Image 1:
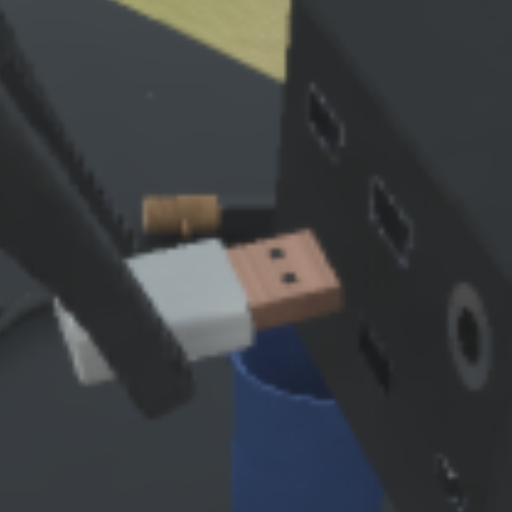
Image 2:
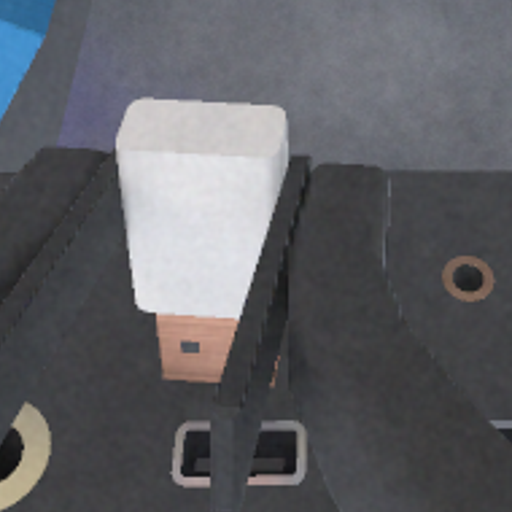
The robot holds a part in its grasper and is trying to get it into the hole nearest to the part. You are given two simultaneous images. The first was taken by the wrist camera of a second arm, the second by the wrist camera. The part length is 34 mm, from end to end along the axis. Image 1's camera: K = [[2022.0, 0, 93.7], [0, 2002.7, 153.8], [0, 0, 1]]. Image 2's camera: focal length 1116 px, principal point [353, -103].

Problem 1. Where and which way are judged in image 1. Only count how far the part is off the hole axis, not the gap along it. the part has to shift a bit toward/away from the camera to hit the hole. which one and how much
toward, 1.3 mm
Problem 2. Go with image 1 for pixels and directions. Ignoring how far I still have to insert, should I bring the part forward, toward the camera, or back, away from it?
I should bring it forward.
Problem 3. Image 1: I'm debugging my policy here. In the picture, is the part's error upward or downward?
Downward
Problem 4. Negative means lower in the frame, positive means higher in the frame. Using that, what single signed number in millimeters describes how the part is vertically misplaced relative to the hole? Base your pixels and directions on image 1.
-5.4 mm
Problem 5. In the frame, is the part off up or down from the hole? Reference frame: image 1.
down
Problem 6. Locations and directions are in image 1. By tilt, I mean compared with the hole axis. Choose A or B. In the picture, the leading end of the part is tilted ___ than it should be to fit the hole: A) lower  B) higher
B
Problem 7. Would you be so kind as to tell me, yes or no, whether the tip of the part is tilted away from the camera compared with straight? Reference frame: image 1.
No
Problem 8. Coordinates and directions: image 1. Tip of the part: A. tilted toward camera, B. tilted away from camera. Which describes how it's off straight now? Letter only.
A
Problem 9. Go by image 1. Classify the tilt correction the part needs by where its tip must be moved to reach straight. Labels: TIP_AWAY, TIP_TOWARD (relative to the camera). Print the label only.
TIP_AWAY
